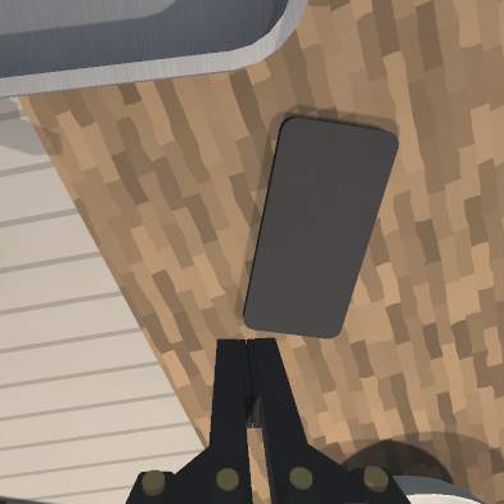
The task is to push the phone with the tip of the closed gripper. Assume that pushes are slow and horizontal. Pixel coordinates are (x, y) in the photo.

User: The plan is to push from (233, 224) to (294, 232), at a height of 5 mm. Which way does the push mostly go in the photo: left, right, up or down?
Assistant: right

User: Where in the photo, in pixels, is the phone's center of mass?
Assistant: (312, 238)

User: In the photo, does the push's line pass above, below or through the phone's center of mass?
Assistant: Through it

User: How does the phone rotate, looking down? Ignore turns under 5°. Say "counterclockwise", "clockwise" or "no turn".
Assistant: no turn
